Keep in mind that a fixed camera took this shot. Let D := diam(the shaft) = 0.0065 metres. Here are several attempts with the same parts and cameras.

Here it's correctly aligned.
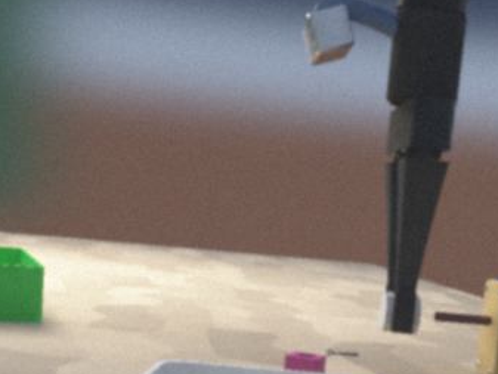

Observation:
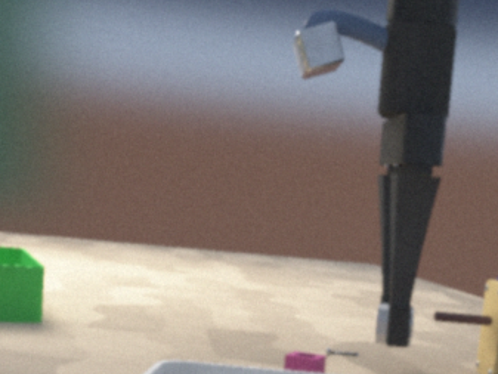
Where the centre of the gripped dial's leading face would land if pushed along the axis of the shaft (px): (433, 328)
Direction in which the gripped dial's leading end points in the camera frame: [0.98, 0.11, -0.13]
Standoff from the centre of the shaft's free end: 13.5 mm

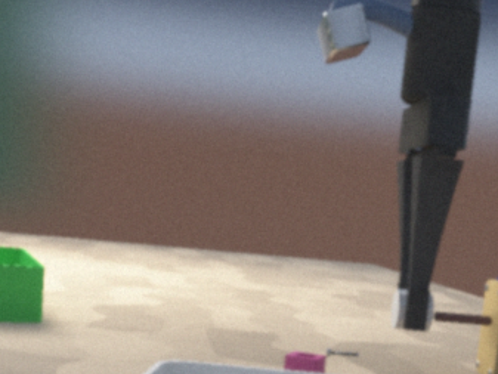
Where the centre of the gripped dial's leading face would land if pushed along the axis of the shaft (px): (433, 312)
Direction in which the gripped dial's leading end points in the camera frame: [0.99, 0.09, 0.12]
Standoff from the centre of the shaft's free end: 3.0 mm

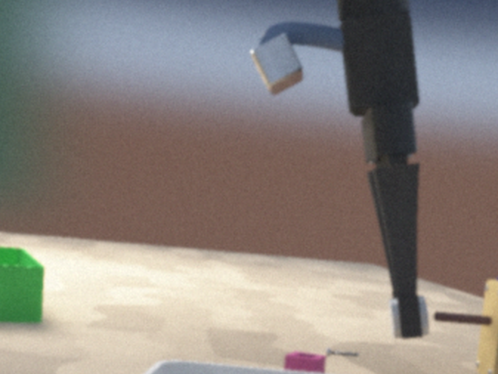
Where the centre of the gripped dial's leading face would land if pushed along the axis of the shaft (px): (434, 316)
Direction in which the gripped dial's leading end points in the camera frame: [0.99, -0.12, 0.01]
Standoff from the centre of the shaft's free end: 5.7 mm

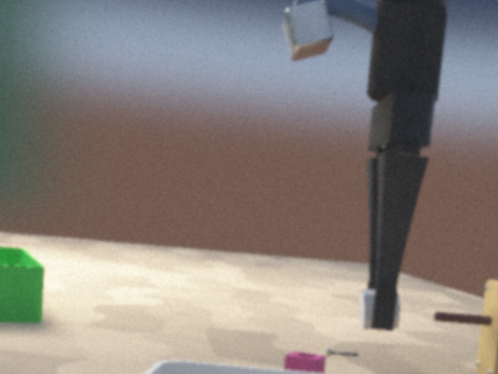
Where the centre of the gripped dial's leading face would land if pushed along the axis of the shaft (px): (435, 312)
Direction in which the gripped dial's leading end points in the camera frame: [0.99, -0.02, 0.10]
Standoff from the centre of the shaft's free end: 25.1 mm

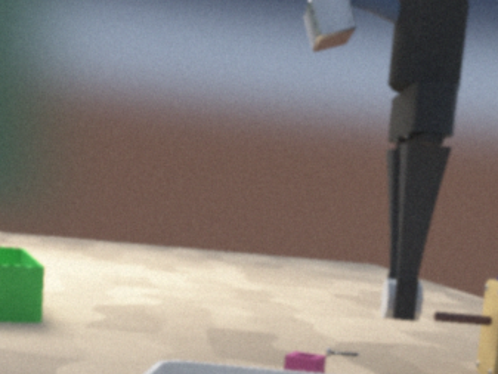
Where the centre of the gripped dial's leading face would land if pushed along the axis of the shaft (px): (436, 303)
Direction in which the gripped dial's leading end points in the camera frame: [0.99, 0.08, 0.11]
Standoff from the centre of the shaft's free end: 11.2 mm

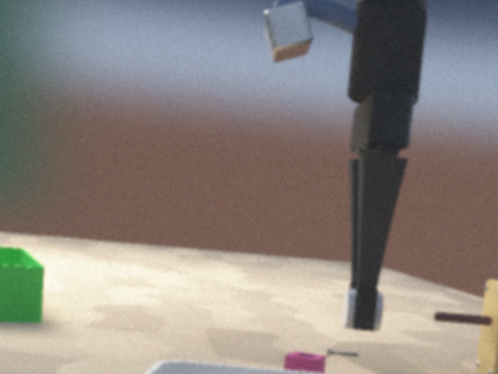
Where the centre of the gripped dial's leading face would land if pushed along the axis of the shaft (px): (433, 316)
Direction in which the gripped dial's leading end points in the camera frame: [0.99, 0.08, 0.11]
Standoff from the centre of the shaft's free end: 35.2 mm

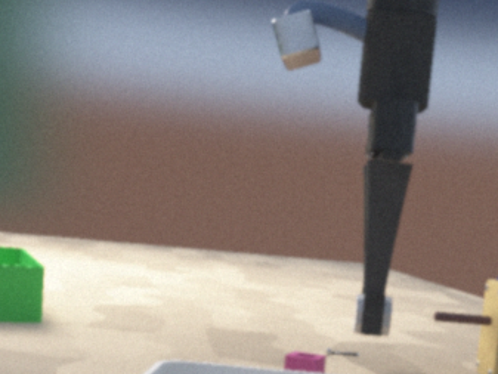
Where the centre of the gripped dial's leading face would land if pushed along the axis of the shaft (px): (433, 320)
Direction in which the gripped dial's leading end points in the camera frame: [1.00, 0.09, 0.02]
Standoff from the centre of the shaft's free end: 28.3 mm
